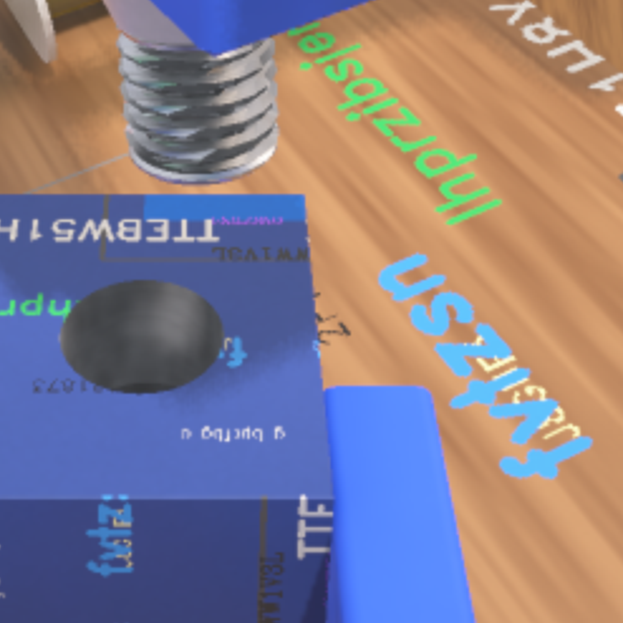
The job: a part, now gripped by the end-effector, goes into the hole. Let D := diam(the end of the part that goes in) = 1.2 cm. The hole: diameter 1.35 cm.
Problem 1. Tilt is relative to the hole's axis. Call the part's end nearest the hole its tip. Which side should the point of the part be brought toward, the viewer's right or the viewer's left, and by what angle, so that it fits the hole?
The viewer's left, 3.6°
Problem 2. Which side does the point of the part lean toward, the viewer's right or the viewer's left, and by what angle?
The viewer's right, 3.6°
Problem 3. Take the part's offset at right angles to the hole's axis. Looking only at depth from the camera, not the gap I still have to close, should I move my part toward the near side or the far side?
Toward the near side.
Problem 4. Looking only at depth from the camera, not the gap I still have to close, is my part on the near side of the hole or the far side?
It's on the far side.
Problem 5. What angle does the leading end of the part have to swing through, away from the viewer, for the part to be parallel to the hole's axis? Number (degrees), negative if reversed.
6.1
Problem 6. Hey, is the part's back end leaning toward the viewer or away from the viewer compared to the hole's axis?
Away
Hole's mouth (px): (142, 334)
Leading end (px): (203, 148)
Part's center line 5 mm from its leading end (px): (199, 91)
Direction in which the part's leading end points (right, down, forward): [0.06, 0.90, 0.42]
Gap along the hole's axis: 17.3 mm
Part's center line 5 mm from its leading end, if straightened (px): (203, 94)
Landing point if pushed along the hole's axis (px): (202, 317)
